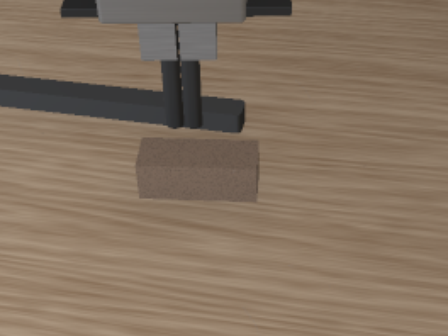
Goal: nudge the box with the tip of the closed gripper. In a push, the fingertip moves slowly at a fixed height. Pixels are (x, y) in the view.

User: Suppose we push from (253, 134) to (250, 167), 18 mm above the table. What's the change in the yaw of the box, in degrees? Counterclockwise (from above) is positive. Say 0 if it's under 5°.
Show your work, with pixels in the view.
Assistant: In the view, it goes mostly down.
The center of mass is at (198, 169). Projected to the push's height, it's at (198, 164).
The push's line passes right of the center of mass.
Pushing down, right of the center of mass, turns it clockwise.
Answer: -24
